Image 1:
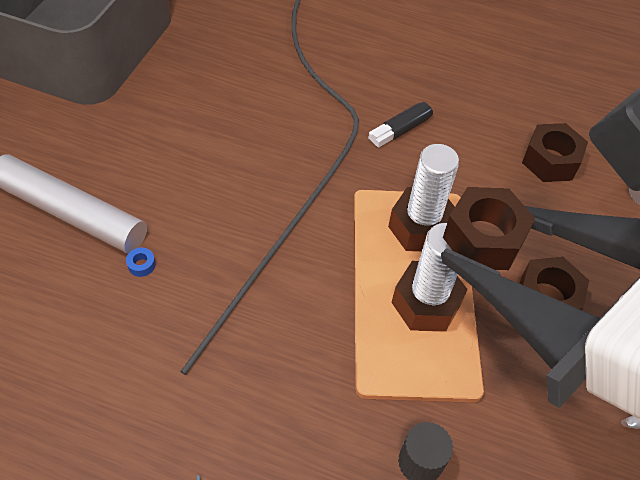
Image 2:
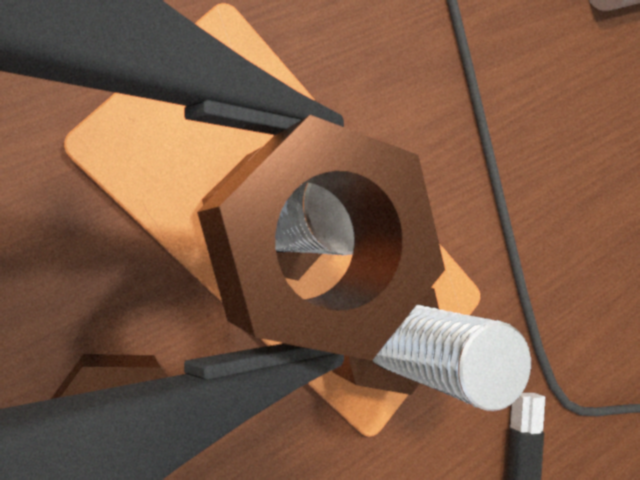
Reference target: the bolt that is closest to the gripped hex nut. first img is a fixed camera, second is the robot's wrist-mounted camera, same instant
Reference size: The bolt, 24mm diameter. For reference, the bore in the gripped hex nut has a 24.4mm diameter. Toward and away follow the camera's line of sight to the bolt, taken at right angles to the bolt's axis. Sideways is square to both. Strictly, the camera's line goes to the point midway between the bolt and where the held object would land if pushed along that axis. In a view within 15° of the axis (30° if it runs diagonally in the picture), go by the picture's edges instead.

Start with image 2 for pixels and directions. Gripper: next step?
Shift the gripped hex nut 7.0 mm toward the top of the picture and 16.4 mm further from the camera. Then guide it straight on.
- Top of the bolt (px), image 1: (448, 239)
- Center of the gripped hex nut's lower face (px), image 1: (483, 239)
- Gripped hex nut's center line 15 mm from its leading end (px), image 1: (490, 223)
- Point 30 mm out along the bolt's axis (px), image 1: (459, 206)
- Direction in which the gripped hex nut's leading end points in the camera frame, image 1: [-0.04, 0.56, 0.83]
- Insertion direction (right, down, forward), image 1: [-0.05, 0.56, 0.83]
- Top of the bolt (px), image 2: (351, 204)
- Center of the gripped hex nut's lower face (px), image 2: (300, 240)
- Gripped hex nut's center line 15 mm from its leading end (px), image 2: (329, 240)
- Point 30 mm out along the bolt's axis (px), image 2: (421, 195)
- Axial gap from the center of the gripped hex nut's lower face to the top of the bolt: 8.9 mm
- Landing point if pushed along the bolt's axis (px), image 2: (287, 240)
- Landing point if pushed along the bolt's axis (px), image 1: (479, 248)
